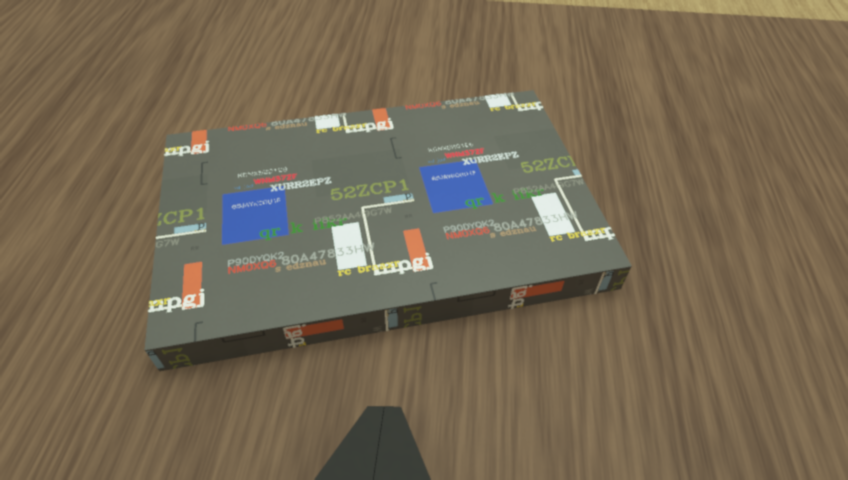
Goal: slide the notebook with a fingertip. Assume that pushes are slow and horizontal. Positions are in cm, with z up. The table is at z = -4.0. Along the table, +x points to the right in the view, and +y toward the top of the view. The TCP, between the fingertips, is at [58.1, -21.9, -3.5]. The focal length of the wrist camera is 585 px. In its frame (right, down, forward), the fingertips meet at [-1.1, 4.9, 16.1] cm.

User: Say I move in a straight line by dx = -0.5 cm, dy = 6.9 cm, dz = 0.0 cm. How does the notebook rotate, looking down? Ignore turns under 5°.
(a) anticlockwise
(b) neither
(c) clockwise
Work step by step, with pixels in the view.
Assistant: The push goes from [384, 416] to [379, 228].
In the view, it goes mostly up.
The center of mass is at [378, 206].
The push's line passes through the center of mass.
Pushing up, through the center of mass, slides it with almost no turn.
Answer: b
